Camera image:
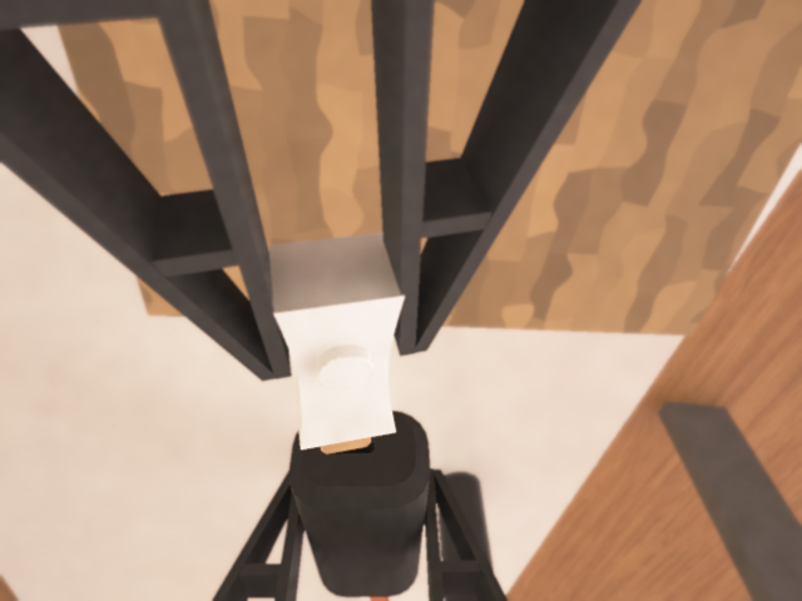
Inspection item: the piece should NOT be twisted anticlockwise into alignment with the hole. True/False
True

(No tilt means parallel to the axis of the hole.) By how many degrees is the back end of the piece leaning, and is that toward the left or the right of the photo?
2°, toward the right.

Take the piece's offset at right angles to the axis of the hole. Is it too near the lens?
Yes
